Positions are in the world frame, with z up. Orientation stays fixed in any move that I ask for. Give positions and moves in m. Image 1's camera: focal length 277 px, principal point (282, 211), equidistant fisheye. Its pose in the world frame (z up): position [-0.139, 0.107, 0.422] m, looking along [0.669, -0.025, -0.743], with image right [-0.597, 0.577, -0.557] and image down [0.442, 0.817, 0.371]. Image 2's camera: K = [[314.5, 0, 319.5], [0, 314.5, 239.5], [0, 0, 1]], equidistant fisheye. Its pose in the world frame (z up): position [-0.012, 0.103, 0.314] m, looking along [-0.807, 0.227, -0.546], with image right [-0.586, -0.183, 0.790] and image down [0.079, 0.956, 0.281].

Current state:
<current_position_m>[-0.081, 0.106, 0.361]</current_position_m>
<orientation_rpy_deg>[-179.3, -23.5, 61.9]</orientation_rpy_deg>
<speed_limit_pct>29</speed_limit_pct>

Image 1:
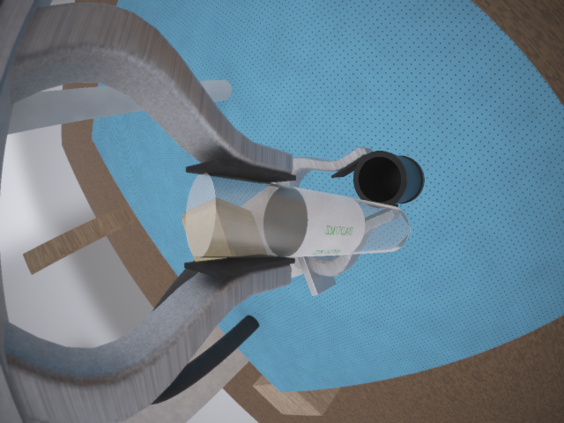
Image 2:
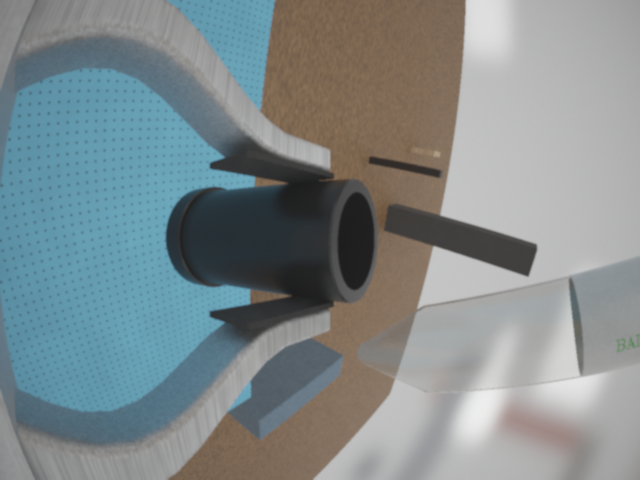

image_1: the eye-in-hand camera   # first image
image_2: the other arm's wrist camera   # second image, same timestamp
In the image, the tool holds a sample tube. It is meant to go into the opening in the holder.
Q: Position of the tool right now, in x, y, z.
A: [-0.081, 0.106, 0.361]

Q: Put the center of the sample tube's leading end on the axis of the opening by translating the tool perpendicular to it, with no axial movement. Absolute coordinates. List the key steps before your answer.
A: Now at [-0.081, 0.106, 0.361]
Move by [0.001, -0.030, -0.008]
x: -0.081 + 0.001 = -0.080
y: 0.106 - 0.030 = 0.076
z: 0.361 - 0.008 = 0.353
Final answer: [-0.080, 0.076, 0.353]
